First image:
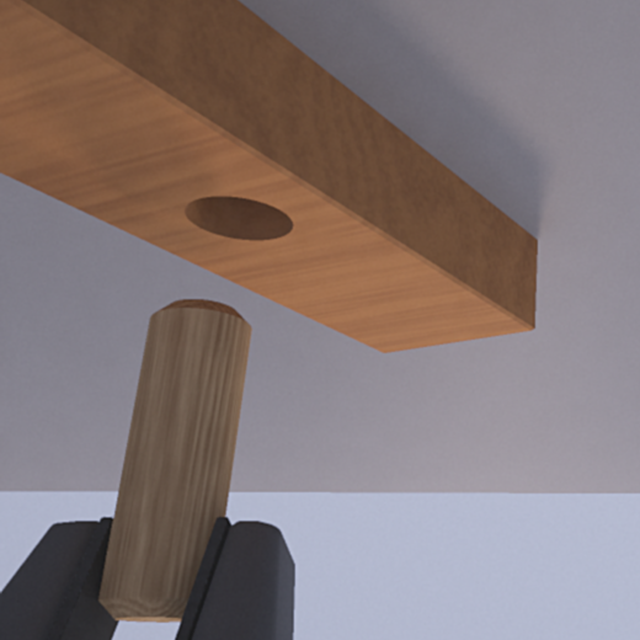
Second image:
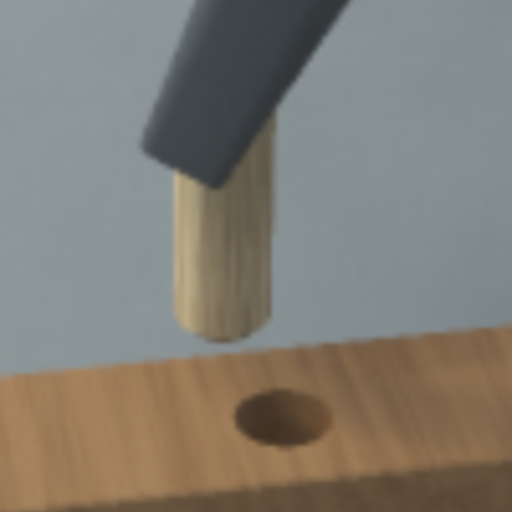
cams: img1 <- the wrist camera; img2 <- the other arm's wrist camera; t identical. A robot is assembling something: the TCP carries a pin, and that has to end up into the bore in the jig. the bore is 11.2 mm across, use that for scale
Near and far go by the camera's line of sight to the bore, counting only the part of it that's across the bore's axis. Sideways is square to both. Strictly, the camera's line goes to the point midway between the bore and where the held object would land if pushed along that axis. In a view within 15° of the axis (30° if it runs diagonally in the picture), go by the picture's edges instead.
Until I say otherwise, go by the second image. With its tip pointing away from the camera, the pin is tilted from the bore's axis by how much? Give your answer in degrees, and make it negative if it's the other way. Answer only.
0
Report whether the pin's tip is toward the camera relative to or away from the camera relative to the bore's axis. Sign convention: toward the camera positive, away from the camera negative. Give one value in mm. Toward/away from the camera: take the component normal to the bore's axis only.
-7.6
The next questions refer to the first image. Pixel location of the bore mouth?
(239, 219)
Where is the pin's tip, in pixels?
(204, 310)
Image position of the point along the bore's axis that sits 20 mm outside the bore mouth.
(211, 397)
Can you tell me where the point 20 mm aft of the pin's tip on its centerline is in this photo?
(175, 487)
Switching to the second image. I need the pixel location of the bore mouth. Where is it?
(283, 418)
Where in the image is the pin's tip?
(222, 324)
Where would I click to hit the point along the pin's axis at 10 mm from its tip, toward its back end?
(223, 249)
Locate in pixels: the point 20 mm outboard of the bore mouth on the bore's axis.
(287, 265)
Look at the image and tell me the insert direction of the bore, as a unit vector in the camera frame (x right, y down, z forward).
[0.01, 0.79, 0.61]
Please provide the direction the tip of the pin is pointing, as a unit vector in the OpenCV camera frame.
[0.01, 0.79, 0.62]
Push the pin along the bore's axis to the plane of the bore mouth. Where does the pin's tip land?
(222, 378)
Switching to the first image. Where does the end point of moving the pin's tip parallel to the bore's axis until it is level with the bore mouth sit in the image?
(214, 250)
